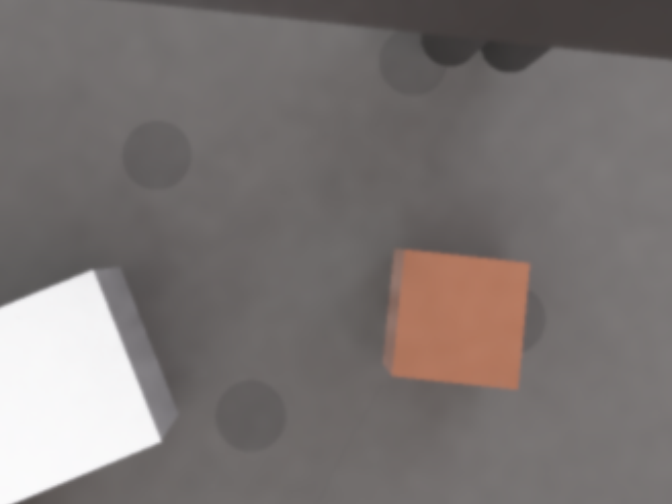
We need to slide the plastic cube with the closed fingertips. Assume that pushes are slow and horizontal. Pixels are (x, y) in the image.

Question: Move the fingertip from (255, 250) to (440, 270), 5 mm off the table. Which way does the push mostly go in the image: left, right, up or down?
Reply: right

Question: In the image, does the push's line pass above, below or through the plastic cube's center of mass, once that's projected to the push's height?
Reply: Above it

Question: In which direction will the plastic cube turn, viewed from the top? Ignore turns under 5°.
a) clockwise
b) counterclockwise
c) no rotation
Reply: a
